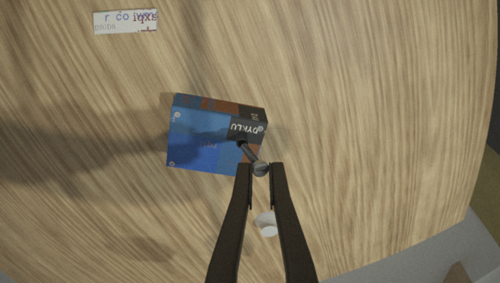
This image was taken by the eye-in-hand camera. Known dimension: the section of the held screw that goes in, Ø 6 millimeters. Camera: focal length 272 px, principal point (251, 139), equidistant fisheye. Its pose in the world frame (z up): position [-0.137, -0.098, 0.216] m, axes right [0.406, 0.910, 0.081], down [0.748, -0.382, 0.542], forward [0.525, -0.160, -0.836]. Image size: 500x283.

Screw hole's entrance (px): (242, 143)
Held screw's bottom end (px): (244, 146)
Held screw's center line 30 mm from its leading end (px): (258, 166)
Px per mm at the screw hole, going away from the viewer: 1.1
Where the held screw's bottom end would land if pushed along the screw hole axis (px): (244, 144)
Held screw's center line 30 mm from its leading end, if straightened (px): (246, 171)

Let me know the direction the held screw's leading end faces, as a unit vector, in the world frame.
[0.00, -0.29, -0.96]

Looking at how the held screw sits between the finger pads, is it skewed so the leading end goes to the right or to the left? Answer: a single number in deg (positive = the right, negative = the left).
-21

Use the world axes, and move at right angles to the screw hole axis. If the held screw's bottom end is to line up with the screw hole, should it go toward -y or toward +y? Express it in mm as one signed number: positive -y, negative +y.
1

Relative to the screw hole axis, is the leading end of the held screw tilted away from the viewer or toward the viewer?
Away

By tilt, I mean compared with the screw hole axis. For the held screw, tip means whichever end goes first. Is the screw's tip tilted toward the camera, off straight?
No.

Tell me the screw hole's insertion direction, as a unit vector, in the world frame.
[0.00, 0.00, -1.00]

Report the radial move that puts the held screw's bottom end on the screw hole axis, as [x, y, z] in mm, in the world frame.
[-1.9, -0.7, 0.0]

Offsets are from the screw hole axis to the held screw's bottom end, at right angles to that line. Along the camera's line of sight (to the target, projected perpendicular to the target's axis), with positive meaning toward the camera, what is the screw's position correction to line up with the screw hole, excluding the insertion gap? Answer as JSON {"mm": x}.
{"mm": 1}

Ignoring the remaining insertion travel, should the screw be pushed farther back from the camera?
No.
